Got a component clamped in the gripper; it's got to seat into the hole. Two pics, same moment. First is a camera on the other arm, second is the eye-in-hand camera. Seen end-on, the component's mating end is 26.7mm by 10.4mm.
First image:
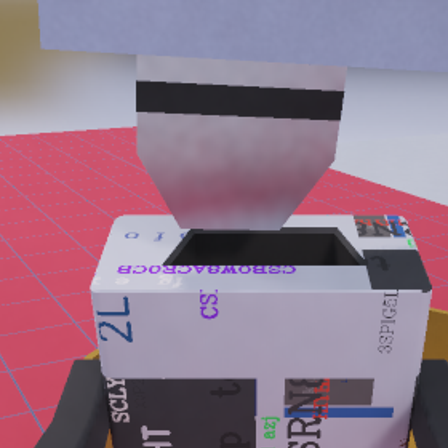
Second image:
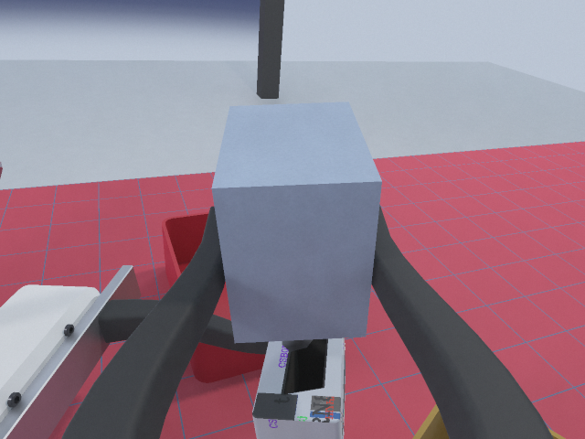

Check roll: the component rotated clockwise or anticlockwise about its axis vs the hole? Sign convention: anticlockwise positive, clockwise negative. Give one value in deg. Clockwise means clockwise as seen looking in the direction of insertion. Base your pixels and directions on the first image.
9
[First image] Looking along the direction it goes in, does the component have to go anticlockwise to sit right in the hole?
No
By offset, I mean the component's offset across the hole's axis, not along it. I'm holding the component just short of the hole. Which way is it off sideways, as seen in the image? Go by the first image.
Left.
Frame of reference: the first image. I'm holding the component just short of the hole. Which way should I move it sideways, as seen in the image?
Right.
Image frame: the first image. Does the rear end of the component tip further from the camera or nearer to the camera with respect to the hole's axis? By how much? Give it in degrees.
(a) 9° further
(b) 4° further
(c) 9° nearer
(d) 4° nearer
b
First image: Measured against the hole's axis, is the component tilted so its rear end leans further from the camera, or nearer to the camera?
further
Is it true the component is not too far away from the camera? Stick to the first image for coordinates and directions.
Yes
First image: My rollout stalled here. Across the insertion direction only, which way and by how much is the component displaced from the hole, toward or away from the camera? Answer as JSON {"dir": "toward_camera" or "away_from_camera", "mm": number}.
{"dir": "toward_camera", "mm": 3}
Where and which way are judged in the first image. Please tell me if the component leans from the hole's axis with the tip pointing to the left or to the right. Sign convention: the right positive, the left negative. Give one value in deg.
-5
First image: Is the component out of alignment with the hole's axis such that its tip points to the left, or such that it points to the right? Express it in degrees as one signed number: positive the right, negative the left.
-5
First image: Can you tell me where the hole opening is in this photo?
[264, 245]
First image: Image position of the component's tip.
[227, 222]
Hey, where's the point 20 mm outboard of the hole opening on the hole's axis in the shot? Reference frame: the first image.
[265, 113]
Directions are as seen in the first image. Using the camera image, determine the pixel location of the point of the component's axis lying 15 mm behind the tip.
[234, 117]
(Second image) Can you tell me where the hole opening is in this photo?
[306, 358]
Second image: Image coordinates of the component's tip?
[297, 334]
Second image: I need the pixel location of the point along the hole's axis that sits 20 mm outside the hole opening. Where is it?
[302, 312]
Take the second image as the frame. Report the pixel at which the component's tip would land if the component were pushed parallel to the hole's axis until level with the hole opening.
[298, 345]
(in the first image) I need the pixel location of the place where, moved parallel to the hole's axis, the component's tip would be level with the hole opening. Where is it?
[228, 255]
